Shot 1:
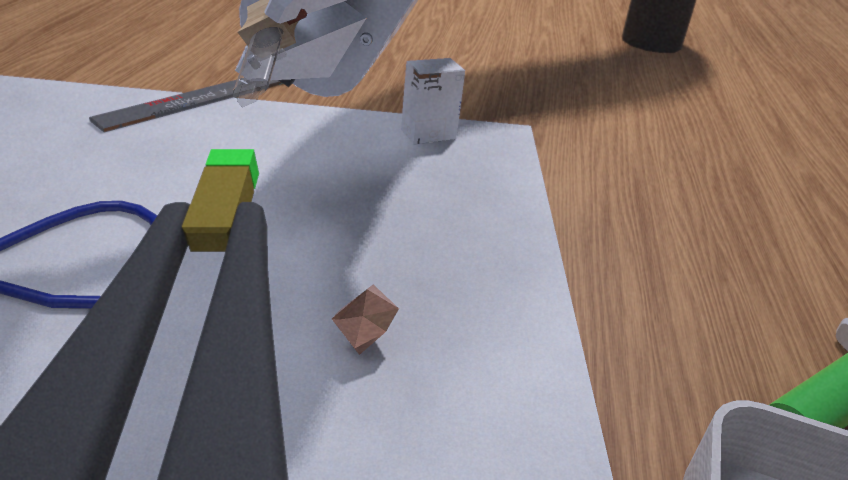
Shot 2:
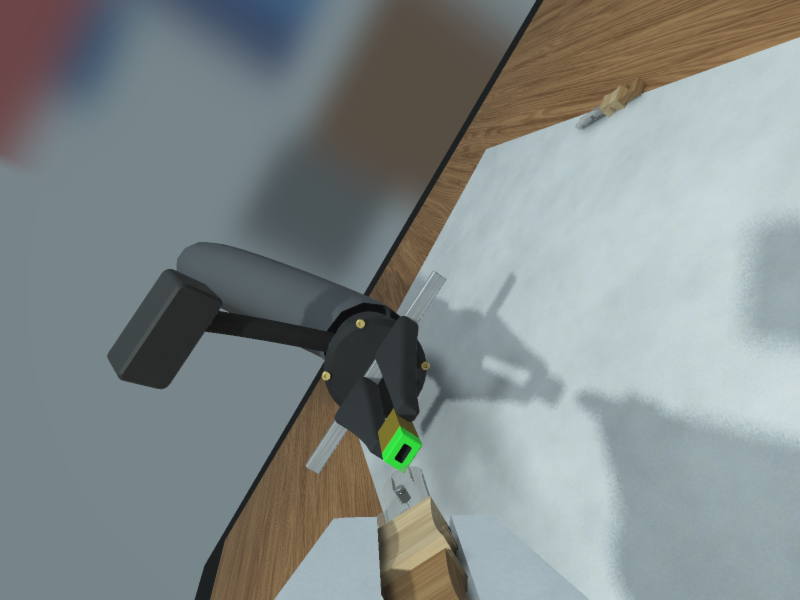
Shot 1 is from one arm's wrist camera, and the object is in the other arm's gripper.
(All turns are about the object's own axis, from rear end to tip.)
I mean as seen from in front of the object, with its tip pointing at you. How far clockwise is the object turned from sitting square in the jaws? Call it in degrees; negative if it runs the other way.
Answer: 32
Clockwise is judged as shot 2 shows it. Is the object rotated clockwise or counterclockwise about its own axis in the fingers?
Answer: counterclockwise
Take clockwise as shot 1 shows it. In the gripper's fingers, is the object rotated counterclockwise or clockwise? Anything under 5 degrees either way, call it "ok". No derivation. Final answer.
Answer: clockwise
